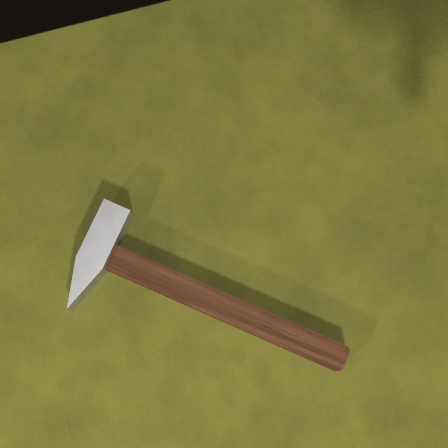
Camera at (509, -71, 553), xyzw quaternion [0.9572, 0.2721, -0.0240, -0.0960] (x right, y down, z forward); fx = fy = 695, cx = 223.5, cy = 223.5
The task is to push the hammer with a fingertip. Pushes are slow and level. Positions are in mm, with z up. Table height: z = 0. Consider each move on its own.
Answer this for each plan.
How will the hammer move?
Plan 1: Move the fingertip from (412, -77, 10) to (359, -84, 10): It slides, and turns clockwise by about 35° (seen from above).
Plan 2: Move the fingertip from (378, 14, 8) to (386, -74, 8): It slides, and turns counterclockwise by about 40° (seen from above).
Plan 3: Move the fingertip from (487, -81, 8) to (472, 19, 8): It slides, and turns counterclockwise by about 40° (seen from above).
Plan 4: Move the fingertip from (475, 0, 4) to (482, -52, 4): It slides, and turns clockwise by about 20° (seen from above).
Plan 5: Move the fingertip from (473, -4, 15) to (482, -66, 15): It slides, and turns clockwise by about 30° (seen from above).
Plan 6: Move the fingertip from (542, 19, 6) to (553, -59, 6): It slides, and turns clockwise by about 20° (seen from above).
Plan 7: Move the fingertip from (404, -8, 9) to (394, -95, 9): It slides, and turns clockwise by about 45° (seen from above).
